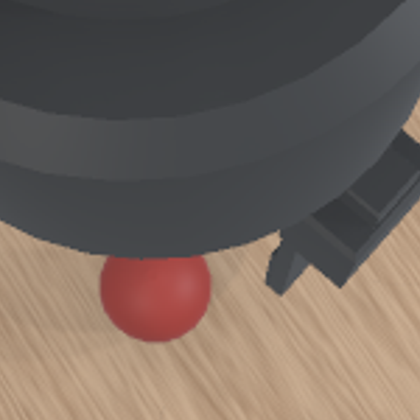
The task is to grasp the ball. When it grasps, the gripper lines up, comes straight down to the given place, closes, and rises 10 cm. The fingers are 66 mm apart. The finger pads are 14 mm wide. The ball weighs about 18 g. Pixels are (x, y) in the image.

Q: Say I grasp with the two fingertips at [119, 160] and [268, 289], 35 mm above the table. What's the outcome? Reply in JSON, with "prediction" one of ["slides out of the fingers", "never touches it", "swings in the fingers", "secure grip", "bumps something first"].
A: {"prediction": "never touches it"}
